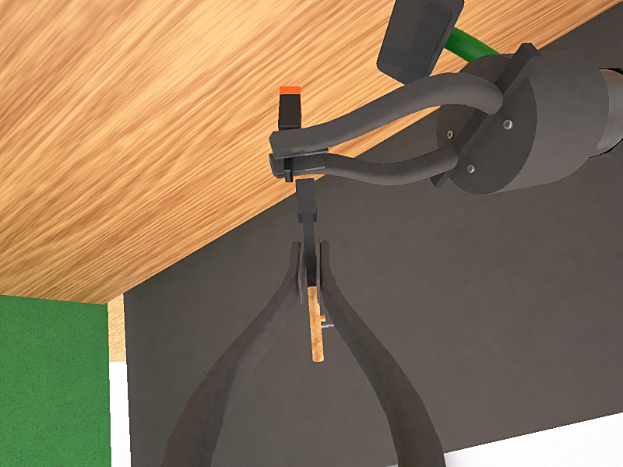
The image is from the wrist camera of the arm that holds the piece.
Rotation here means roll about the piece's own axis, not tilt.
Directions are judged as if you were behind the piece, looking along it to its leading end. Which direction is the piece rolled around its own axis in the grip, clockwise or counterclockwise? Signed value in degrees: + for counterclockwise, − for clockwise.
-3
